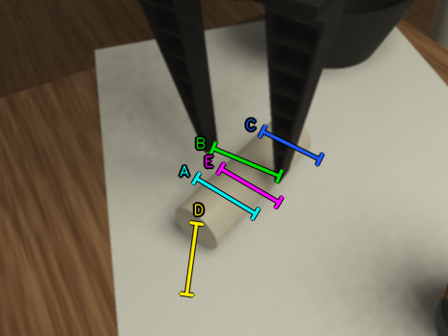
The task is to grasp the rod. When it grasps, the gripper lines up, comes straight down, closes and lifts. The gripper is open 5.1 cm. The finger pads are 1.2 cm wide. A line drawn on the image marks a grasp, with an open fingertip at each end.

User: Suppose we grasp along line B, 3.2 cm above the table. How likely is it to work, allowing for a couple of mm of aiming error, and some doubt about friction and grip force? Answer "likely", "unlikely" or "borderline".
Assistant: unlikely
